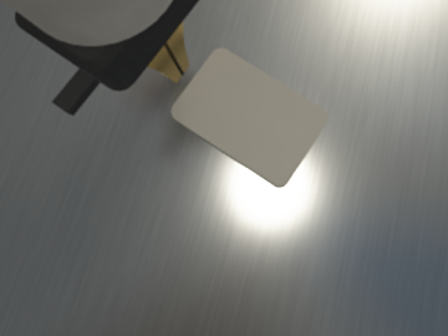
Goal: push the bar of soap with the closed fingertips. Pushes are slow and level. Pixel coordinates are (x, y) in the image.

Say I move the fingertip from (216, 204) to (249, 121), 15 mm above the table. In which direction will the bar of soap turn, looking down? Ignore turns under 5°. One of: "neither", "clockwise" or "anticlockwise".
neither
